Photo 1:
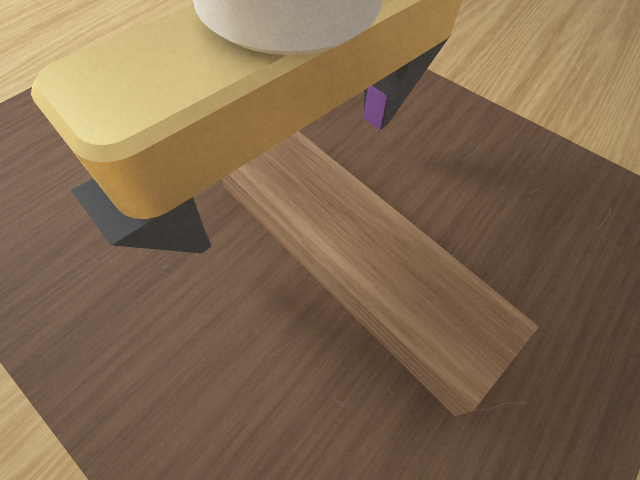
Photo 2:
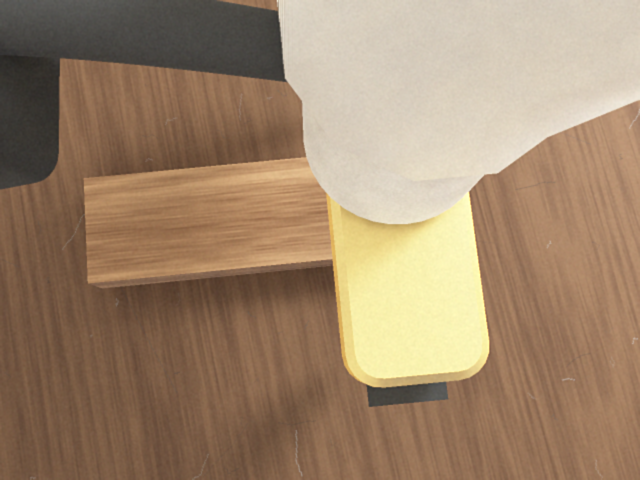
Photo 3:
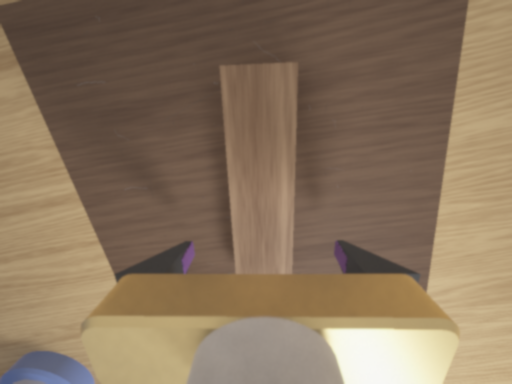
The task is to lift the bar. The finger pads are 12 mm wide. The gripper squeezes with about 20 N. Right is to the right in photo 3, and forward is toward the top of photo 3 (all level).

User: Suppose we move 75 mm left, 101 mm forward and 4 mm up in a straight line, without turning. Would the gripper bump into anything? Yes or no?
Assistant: No
